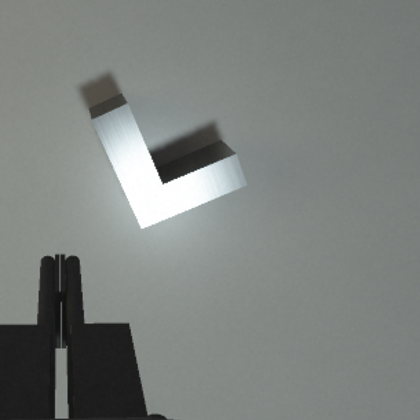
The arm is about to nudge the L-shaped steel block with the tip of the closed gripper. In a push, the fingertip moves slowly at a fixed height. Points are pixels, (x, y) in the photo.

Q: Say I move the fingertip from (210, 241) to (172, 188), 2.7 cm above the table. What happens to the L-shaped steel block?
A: It slides along with almost no turn.
